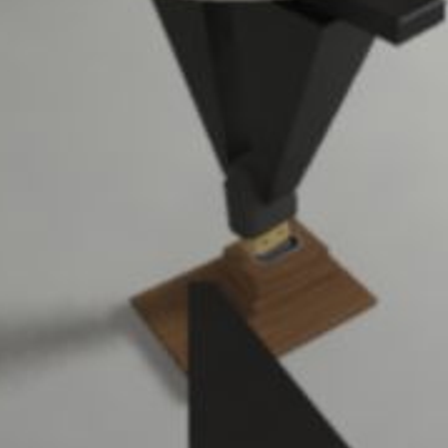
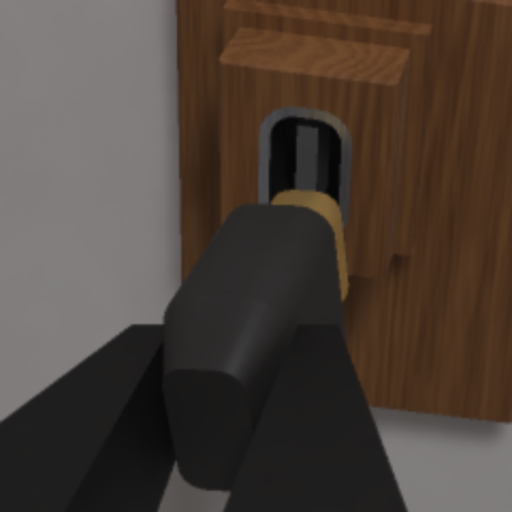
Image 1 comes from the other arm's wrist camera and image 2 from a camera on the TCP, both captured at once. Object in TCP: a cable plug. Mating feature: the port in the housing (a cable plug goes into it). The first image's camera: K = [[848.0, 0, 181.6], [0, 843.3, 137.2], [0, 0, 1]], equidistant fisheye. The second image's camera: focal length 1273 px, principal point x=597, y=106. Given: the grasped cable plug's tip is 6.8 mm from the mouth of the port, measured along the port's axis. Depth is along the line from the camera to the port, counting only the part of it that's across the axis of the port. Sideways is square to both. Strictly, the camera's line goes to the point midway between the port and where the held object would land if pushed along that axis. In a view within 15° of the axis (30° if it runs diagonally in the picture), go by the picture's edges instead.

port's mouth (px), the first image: x=275, y=246
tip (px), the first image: x=265, y=241
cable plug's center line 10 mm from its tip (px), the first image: x=263, y=214
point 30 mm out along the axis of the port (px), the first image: x=272, y=169
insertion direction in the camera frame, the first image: [0.10, 0.81, 0.57]
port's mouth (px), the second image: x=304, y=175
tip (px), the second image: x=310, y=247
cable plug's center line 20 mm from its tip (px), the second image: x=249, y=360
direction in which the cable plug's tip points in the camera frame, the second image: [0.09, -0.45, 0.89]
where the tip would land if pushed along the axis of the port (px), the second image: x=324, y=214
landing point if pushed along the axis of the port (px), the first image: x=266, y=257
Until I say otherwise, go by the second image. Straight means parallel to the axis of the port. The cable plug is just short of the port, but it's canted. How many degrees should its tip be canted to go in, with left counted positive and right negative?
+4°
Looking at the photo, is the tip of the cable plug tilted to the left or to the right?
To the right.
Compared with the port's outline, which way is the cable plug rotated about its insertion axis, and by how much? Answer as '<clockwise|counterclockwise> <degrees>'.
counterclockwise 8
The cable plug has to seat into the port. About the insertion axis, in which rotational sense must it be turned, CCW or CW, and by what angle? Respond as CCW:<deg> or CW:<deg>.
CW:8
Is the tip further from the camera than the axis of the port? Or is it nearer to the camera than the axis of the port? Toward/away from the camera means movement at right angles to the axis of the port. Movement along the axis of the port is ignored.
further
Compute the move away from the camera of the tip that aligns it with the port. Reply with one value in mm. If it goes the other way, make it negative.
-4
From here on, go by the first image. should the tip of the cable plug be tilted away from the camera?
yes
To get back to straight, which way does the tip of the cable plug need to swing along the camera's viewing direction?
Away from the camera
